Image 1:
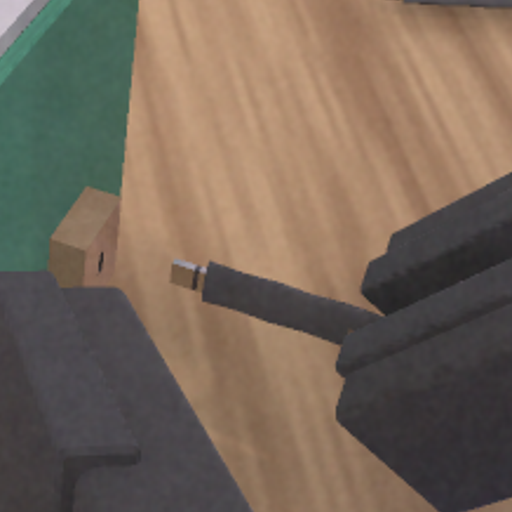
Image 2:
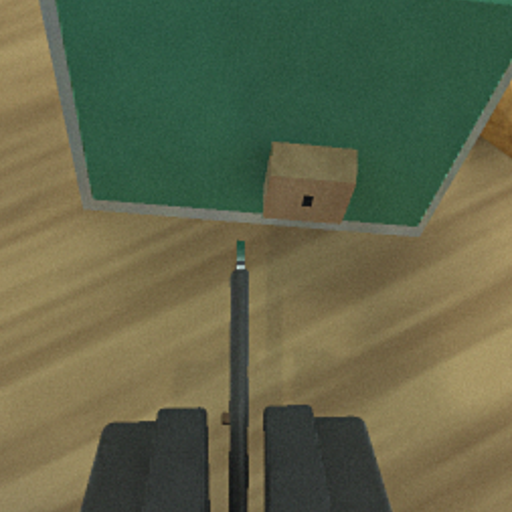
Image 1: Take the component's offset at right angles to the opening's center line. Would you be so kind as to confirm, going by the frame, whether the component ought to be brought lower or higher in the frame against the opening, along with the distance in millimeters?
Lower, 2 mm
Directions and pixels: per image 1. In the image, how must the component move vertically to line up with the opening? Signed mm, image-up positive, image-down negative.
-2 mm
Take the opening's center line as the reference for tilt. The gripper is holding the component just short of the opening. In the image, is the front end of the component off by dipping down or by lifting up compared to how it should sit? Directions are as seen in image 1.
down
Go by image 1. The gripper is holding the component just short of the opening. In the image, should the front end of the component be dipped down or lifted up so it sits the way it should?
up
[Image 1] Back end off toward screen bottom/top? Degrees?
Toward screen top, 1.7°
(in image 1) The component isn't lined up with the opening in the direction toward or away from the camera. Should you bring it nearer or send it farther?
Farther
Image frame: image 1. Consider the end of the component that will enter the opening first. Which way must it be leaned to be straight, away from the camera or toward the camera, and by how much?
Away from the camera, 1.9°
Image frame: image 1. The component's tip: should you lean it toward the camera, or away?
away
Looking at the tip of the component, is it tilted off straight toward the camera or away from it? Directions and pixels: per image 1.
Toward
